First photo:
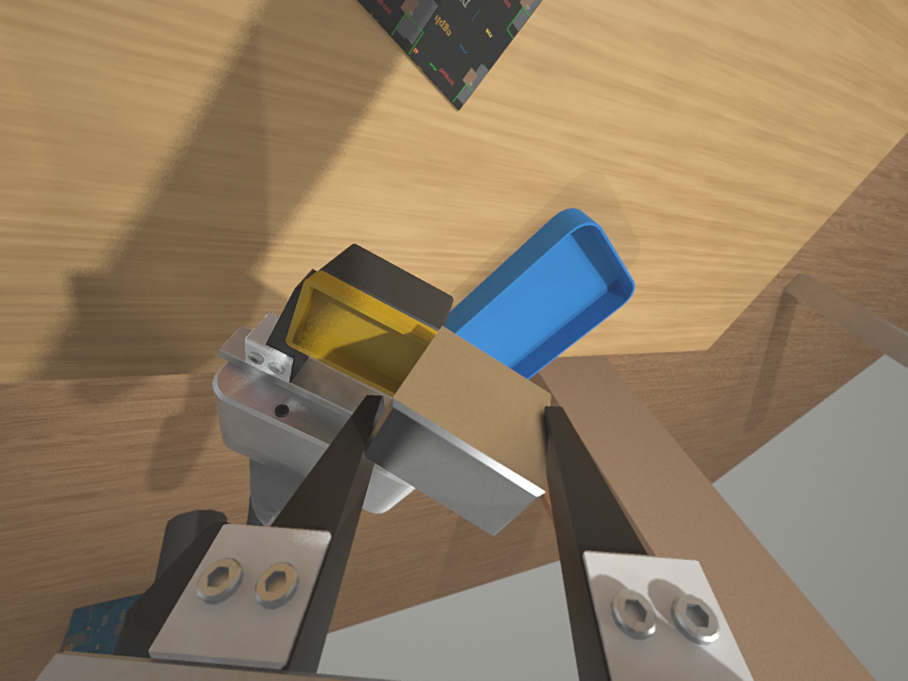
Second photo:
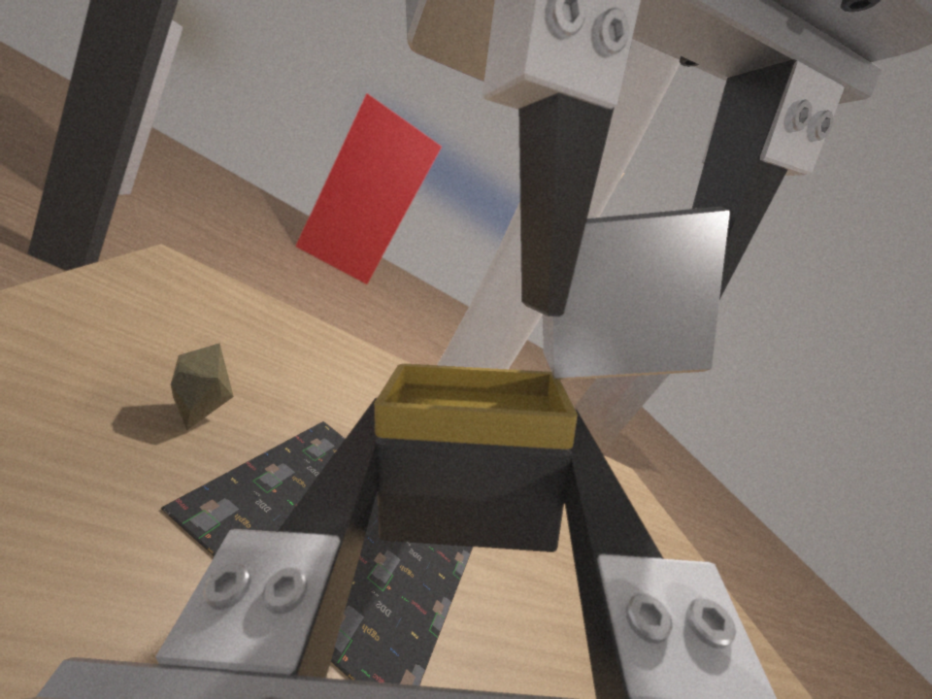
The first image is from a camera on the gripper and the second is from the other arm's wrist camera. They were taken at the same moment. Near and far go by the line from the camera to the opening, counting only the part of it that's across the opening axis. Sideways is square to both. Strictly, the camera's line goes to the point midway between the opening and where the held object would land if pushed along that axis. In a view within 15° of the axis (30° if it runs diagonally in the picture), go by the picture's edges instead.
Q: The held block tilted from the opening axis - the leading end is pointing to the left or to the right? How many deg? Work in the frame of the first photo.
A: 7.4° right
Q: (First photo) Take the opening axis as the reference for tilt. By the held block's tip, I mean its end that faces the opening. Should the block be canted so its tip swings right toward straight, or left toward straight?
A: Left
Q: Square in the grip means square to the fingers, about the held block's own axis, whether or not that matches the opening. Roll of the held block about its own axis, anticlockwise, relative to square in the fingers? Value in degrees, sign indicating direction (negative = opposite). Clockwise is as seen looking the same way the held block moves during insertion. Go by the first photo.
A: -26.8
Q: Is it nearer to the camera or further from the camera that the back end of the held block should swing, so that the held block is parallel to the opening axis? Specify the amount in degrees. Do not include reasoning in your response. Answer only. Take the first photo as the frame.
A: 0.8° further
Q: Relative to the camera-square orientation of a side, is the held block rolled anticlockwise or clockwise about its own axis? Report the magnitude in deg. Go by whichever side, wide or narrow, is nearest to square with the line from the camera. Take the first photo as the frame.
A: 14.0° clockwise
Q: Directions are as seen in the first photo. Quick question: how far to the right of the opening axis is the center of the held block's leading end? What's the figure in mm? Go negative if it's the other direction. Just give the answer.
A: 34.2
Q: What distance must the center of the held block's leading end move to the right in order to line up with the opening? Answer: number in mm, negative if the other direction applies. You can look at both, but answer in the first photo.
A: -34.2
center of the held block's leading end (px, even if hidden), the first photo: (480, 381)
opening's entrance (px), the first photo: (359, 345)
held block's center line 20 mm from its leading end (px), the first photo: (462, 429)
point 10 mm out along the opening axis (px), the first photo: (344, 365)
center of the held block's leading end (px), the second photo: (618, 363)
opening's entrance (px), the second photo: (476, 386)
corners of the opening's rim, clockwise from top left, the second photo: (404, 365), (550, 374), (567, 412), (383, 402)
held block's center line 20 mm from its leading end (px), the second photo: (621, 278)
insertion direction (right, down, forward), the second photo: [-0.04, 0.95, 0.31]
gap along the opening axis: 3.4 mm
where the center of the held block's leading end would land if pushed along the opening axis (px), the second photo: (616, 377)
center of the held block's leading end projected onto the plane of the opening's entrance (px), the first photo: (481, 373)
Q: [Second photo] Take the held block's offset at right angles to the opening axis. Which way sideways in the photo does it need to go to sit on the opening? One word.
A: left
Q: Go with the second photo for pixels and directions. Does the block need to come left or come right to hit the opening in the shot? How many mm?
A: Left, 30.4 mm
